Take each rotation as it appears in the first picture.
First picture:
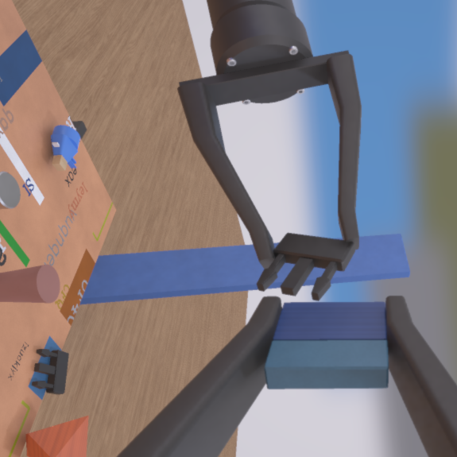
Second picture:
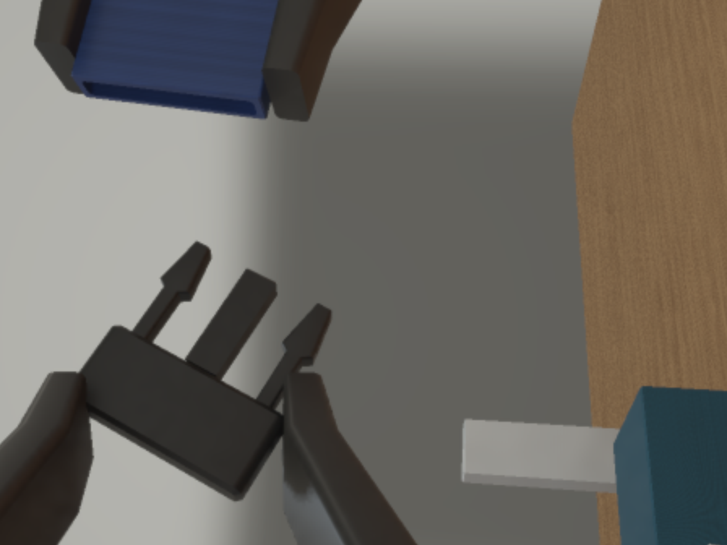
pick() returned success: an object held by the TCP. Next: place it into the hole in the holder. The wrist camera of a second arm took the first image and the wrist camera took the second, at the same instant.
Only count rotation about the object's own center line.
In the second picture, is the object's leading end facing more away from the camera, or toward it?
away
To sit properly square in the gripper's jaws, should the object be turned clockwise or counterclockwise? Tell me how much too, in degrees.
counterclockwise, 3.5°
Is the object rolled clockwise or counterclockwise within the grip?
clockwise
